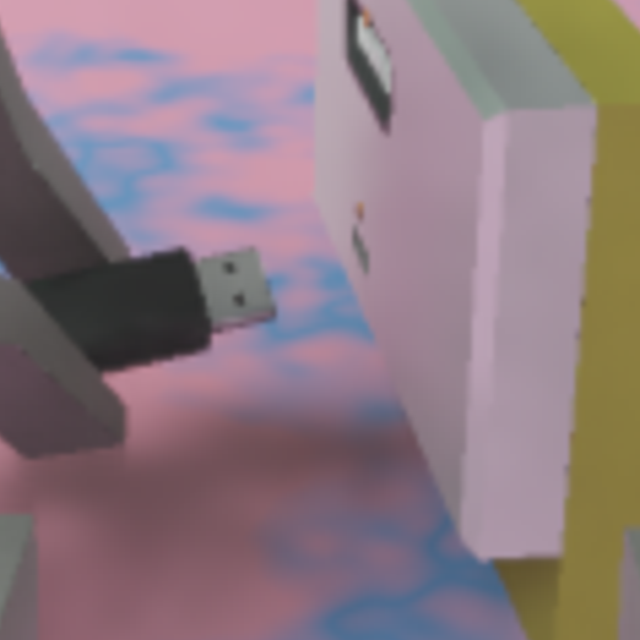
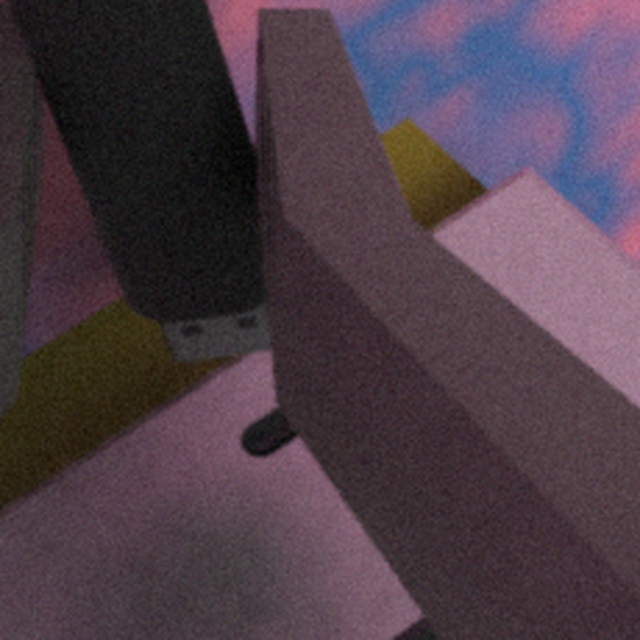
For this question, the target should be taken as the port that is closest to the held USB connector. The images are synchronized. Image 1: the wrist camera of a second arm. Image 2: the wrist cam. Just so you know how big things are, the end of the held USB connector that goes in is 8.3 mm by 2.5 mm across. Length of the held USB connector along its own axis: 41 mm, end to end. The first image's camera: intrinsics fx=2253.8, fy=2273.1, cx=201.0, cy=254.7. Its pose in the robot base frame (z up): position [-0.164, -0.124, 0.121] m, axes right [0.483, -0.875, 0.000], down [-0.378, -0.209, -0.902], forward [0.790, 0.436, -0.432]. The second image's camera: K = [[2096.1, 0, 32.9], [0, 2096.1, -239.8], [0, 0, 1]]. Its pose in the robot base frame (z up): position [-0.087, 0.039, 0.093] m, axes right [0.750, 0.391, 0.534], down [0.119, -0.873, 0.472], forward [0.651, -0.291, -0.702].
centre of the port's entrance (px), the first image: [360, 250]
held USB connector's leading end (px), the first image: [266, 282]
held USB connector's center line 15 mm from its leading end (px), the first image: [122, 315]
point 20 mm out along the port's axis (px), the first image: [167, 261]
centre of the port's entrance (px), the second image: [293, 417]
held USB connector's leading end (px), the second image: [230, 343]
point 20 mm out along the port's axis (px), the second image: [276, 235]
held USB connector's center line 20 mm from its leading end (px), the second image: [156, 135]
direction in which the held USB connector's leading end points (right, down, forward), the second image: [0.28, 0.79, 0.55]
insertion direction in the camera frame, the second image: [0.13, 0.77, 0.62]
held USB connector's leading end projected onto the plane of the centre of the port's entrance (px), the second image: [241, 432]
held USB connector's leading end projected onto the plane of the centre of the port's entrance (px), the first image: [367, 276]
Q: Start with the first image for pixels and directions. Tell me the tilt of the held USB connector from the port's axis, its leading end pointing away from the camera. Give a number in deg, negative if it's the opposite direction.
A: +1
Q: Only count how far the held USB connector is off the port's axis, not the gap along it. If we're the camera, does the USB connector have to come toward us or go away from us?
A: away from us
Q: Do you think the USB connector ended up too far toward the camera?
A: Yes
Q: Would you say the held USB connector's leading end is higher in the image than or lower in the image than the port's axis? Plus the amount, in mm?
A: 3 mm lower
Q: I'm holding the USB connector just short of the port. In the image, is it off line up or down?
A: down
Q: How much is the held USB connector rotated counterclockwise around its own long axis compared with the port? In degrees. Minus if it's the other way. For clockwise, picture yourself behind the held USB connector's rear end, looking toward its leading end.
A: -36
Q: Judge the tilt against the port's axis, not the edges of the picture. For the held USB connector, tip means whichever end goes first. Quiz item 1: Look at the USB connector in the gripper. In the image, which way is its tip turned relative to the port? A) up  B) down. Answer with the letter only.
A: A
